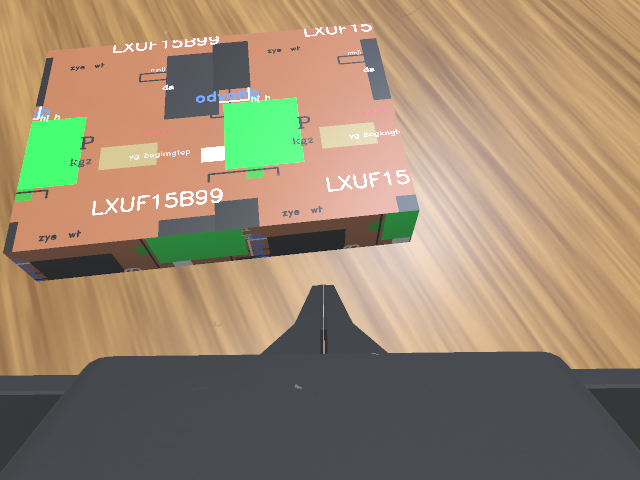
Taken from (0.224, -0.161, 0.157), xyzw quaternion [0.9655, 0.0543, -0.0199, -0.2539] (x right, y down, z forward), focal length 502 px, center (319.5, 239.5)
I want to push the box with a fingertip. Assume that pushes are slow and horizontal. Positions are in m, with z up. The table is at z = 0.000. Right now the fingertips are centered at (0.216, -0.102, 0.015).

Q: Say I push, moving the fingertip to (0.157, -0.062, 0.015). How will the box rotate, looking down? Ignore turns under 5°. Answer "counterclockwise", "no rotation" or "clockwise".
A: clockwise

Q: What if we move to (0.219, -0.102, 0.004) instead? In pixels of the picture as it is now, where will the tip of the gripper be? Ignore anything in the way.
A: (330, 315)
